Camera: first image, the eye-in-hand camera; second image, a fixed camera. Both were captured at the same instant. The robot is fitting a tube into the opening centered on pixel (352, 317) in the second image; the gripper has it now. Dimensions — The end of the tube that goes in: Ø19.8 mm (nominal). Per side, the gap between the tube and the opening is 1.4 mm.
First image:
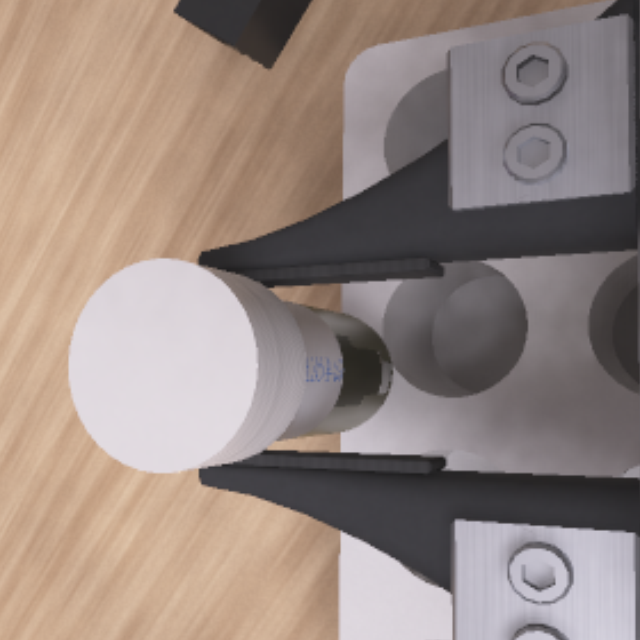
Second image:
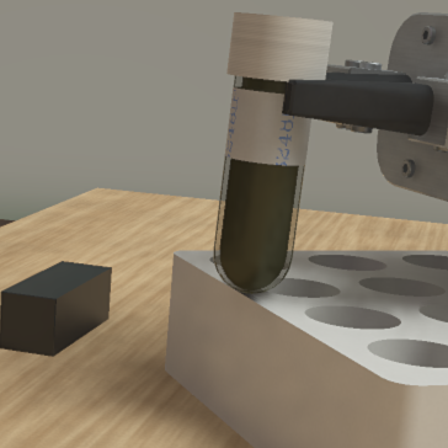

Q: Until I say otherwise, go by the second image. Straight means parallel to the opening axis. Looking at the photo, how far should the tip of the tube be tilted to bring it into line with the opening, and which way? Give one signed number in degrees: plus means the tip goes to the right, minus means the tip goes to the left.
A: 2°
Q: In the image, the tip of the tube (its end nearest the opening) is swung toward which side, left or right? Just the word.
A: left
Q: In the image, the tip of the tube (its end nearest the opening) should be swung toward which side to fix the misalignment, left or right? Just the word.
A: right
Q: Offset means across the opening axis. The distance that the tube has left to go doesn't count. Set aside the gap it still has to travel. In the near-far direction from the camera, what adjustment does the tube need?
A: Move it nearer the camera.
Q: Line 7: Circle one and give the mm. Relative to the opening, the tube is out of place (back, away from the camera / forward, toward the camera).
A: Back, away from the camera, 13.3 mm
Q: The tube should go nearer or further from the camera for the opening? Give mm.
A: Nearer, 13.3 mm.
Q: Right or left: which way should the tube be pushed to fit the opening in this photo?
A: It should be pushed to the right.
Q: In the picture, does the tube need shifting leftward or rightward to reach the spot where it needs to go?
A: It needs shifting rightward.
